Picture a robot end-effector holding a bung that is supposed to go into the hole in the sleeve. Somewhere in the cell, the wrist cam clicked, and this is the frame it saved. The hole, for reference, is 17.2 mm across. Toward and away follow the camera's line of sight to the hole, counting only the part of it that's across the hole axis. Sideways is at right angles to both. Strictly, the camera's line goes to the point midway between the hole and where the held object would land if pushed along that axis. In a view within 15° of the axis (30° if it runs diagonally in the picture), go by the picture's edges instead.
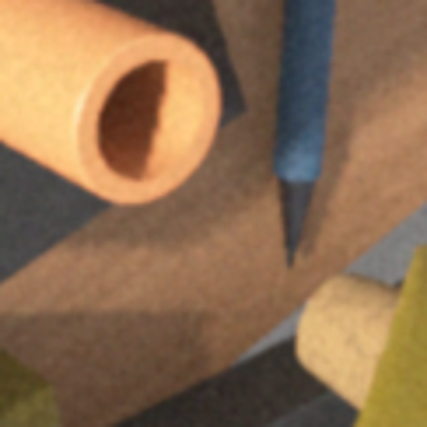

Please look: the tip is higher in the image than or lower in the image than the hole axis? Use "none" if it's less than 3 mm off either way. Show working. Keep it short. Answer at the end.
Tip at (336, 322), hole at (150, 120)
Gap along the axis ≈ 36.5 mm
Pushed straight in, it lands at (157, 222)
Its miss has a component of 87.4 px down in the image
Scale that way ≈ 7.36 px/mm
Offset = 87.4 / 7.36 = 11.9 mm
Answer: Lower
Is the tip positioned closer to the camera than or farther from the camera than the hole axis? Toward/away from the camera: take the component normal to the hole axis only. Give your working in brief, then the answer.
Tip at (336, 322), hole at (150, 120)
Gap along the axis ≈ 36.5 mm
Pushed straight in, it lands at (157, 222)
Its miss has a component of 54.5 px farther from the camera
Scale that way ≈ 5.54 px/mm
Offset = 54.5 / 5.54 = 9.8 mm
Answer: Farther
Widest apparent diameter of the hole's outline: 128 px
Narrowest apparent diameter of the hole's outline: 99 px
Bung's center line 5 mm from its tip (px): (365, 337)
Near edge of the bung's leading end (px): (305, 307)
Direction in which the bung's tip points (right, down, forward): [-0.75, -0.30, 0.59]
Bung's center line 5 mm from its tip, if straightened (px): (365, 337)
